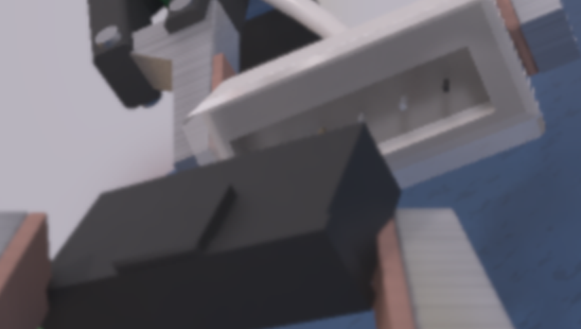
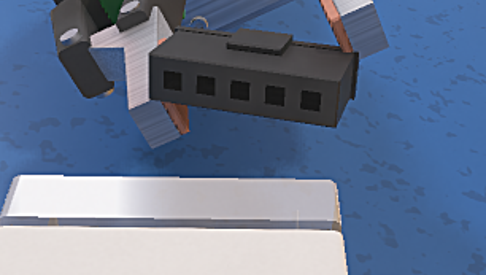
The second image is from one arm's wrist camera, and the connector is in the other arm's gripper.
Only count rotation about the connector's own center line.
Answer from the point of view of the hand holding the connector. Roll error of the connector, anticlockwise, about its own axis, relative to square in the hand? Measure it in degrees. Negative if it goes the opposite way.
28

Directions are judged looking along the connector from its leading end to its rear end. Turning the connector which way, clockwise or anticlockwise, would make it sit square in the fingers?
anticlockwise
